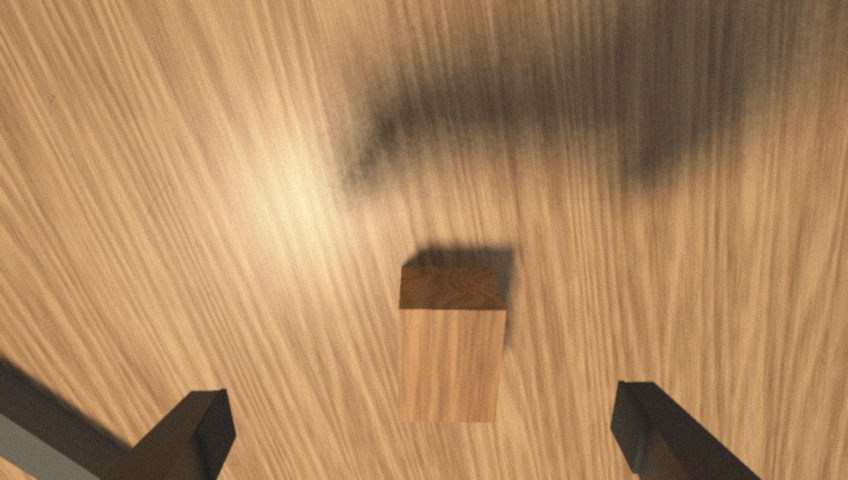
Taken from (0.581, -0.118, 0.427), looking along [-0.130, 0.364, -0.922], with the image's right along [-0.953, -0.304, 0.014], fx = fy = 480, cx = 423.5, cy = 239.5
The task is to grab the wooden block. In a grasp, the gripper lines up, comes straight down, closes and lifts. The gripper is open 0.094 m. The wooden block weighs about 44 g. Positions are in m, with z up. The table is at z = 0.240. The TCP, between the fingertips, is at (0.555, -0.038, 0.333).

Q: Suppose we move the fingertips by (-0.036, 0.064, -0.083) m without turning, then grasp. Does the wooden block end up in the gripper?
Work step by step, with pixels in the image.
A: Open fingertips: (351, 404) and (554, 400)
Their height above the table: 0.010 m
Way in: clear.
Between the pads: nothing. They close 0.004 m to the side of it.
Answer: No
